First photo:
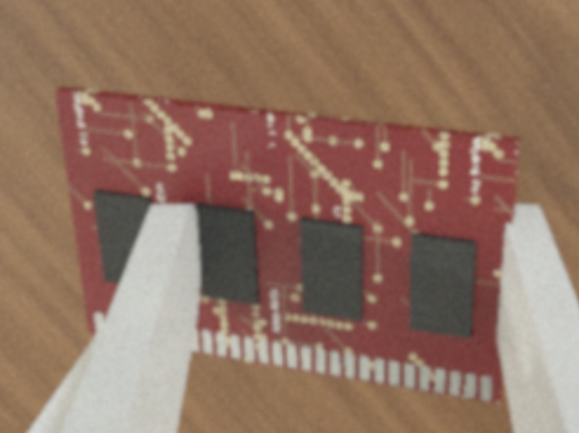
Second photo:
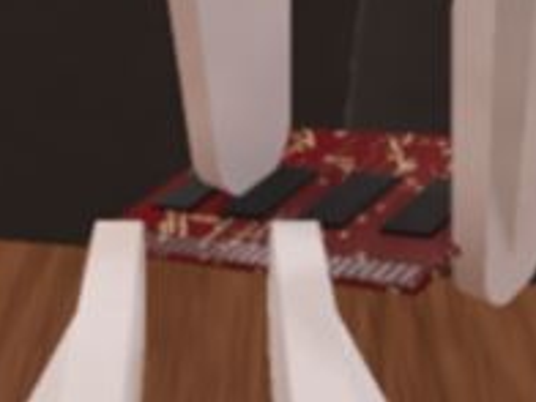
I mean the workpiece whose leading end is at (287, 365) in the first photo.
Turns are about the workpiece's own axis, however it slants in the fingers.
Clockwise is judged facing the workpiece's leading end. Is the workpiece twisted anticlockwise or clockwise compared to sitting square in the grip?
Anticlockwise
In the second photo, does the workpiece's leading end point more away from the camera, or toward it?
Toward
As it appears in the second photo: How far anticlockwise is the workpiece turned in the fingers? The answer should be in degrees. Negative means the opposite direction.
+17
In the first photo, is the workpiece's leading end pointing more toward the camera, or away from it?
Away
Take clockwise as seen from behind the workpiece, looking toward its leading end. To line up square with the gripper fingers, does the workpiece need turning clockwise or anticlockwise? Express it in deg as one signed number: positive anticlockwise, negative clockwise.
+17
